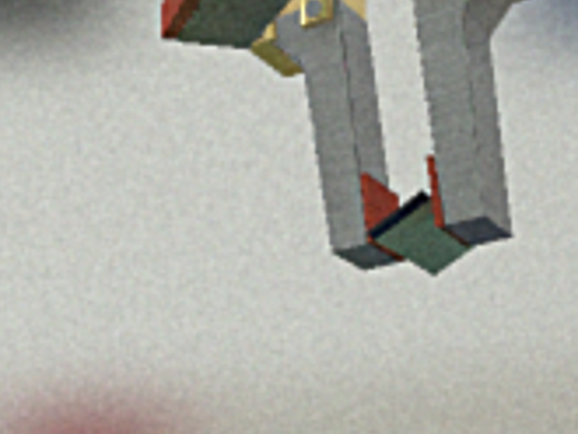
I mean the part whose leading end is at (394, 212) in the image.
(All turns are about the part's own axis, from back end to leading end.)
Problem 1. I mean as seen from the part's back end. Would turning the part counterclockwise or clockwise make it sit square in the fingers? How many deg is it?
25.0° counterclockwise
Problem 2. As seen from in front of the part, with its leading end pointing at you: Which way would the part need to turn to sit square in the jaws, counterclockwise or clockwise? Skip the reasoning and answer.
Clockwise
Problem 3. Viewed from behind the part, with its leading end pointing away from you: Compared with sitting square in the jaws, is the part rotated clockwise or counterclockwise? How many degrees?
25.0° clockwise
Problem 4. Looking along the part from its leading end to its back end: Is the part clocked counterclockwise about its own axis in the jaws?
Yes
